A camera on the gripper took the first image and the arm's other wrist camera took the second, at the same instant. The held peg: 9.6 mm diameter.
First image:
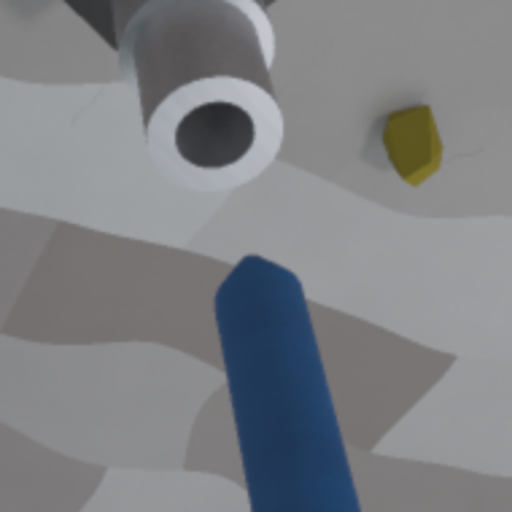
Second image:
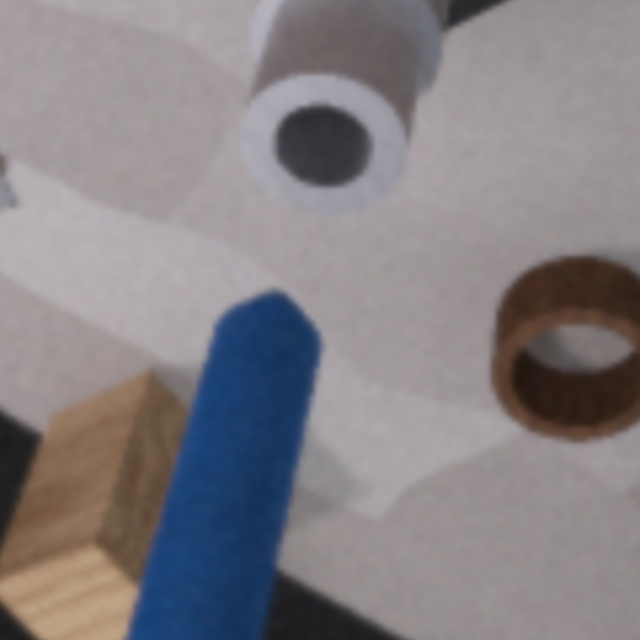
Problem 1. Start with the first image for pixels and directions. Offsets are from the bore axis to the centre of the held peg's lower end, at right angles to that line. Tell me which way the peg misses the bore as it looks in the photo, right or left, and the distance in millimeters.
Right, 0.8 millimeters
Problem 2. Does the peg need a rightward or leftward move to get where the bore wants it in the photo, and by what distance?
Leftward, 0.8 mm
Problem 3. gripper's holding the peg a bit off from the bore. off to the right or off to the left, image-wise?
to the right
